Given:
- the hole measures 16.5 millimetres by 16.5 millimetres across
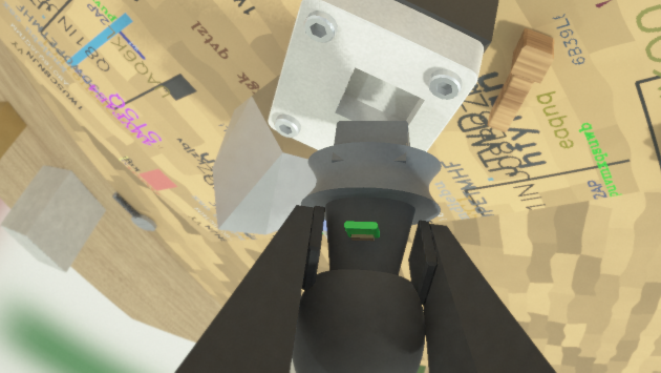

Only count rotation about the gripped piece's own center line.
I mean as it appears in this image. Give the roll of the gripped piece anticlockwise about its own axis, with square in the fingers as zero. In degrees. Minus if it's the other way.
15.9
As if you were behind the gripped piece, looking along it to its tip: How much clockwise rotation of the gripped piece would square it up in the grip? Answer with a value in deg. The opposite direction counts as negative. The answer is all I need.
15.9
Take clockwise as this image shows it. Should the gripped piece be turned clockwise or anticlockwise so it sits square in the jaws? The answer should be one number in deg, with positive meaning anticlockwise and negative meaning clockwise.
-15.9
